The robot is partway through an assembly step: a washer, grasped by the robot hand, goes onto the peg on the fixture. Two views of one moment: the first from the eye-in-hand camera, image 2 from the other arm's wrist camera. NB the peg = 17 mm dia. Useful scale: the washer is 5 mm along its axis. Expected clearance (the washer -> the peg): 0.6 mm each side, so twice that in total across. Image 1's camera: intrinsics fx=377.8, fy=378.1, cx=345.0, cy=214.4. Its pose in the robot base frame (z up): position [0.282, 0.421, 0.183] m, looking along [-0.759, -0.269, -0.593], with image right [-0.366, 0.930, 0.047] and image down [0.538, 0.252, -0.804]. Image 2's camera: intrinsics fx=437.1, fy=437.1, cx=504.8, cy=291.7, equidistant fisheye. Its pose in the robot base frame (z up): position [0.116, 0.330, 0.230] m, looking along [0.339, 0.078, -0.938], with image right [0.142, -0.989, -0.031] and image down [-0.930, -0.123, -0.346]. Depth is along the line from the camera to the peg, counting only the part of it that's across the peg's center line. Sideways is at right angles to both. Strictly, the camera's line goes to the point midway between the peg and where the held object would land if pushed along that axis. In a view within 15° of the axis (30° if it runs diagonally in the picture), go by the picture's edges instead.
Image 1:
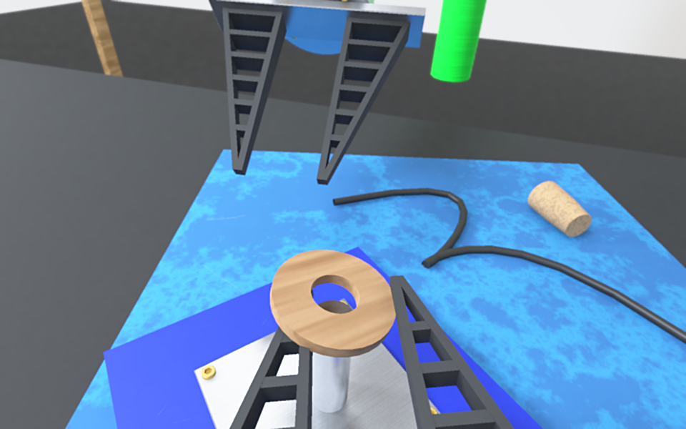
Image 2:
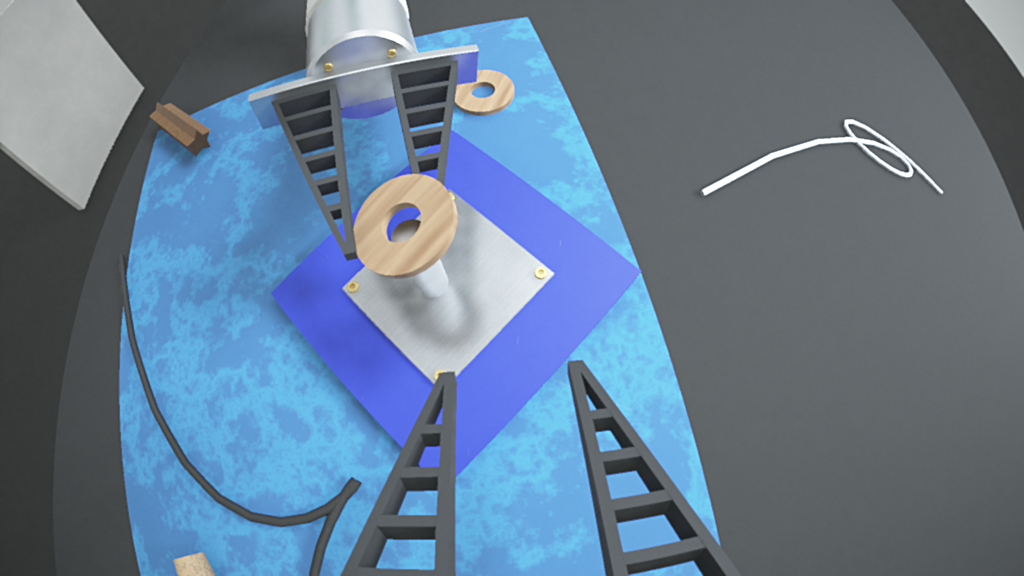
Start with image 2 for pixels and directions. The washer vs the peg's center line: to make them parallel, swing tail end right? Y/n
yes
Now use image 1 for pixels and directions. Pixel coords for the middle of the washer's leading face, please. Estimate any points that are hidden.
(332, 301)
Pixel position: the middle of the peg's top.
(332, 317)
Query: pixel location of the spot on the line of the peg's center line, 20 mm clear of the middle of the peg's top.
(334, 280)
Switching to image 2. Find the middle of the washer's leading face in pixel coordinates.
(405, 227)
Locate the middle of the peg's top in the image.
(409, 236)
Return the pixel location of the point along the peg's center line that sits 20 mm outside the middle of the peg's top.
(398, 212)
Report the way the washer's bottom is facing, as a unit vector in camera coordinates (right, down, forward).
[0.22, 0.29, 0.93]
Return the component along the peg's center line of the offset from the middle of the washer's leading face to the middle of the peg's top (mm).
9 mm
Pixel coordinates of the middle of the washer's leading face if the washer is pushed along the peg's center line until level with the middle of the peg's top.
(410, 236)
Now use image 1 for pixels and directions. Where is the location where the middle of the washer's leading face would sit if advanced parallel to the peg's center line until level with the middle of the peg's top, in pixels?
(332, 316)
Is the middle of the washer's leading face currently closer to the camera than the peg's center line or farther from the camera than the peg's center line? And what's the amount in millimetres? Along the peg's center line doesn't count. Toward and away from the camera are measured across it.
0 mm
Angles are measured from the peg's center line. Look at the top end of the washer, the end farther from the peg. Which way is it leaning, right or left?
Right
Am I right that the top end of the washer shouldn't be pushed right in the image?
Yes
